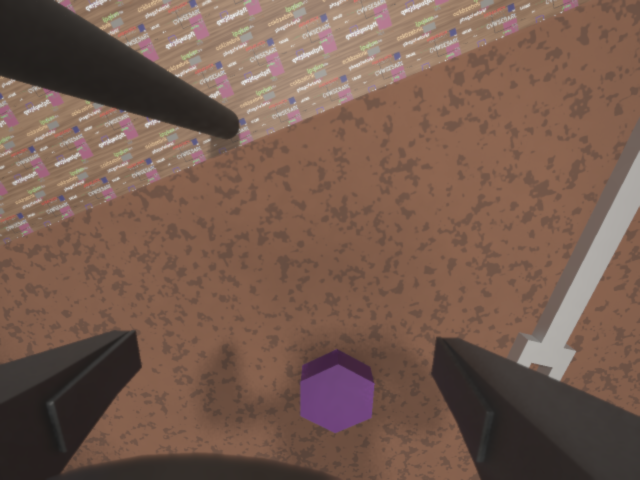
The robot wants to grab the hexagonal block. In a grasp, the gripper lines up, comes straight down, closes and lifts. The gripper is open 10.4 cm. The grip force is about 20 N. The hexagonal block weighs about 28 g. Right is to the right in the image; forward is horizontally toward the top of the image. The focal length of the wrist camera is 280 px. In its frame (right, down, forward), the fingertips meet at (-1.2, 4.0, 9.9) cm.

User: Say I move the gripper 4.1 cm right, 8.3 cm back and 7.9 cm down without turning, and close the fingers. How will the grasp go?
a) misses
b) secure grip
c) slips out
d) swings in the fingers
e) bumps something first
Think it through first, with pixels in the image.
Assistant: Open fingertips: (287, 381) and (436, 384)
Their height above the table: 0.5 cm
Way in: clear.
The fingers overlap it by 1.1 cm from their tips.
Width at the pads: 4.7 cm
Once gripped, the pads press on it head-on.
Weight: about 28 g
Center of mass: (336, 390), 0.4 cm horizontally from the middle of where it's gripped
The pads can hold that.
Answer: b
